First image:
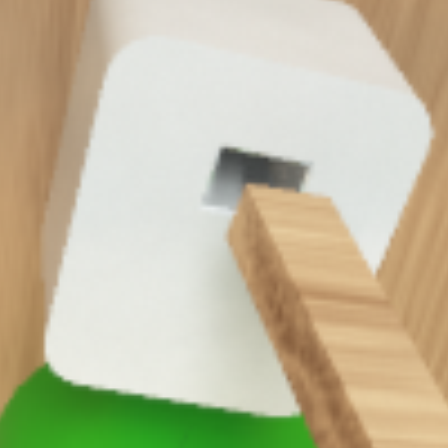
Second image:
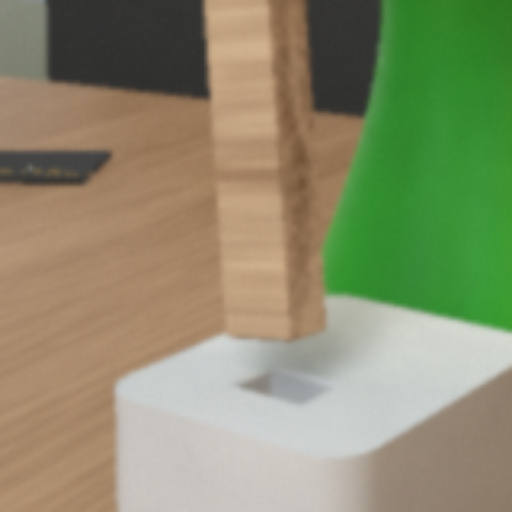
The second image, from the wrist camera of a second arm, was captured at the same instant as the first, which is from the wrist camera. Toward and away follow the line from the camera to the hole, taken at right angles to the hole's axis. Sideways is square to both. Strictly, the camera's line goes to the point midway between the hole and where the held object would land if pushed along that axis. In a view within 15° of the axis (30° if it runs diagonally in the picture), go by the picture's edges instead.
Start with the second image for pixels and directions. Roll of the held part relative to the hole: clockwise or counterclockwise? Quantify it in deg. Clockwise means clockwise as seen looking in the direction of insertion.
1° clockwise
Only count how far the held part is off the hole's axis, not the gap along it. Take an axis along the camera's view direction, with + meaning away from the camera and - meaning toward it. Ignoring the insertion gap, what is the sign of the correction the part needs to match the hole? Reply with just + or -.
-
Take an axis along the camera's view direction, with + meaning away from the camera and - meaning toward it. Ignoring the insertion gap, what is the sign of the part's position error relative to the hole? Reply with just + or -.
+
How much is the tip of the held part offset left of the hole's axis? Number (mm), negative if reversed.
1.4
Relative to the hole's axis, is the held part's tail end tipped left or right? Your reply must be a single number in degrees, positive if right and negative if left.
-4
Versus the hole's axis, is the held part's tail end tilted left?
yes
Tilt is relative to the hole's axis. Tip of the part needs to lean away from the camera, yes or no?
Yes
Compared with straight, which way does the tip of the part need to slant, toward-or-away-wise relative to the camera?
Away from the camera
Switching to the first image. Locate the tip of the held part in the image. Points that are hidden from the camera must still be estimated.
(276, 214)
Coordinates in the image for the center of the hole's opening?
(256, 187)
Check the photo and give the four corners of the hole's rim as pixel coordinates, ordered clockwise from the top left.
(222, 149), (309, 168), (289, 223), (204, 206)
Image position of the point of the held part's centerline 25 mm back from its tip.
(323, 308)
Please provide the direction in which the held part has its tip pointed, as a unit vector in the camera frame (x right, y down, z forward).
[-0.20, -0.72, 0.67]
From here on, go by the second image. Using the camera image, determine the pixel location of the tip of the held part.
(276, 335)
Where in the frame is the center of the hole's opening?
(285, 384)
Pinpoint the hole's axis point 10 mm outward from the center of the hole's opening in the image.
(284, 330)
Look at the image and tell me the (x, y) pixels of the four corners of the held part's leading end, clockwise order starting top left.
(231, 338), (264, 328), (322, 331), (290, 341)
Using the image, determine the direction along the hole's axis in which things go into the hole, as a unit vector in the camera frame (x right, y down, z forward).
[-0.01, 0.99, 0.11]
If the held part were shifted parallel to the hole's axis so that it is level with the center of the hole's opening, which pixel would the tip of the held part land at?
(277, 380)
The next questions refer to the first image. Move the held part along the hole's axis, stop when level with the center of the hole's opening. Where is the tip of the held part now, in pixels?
(268, 192)
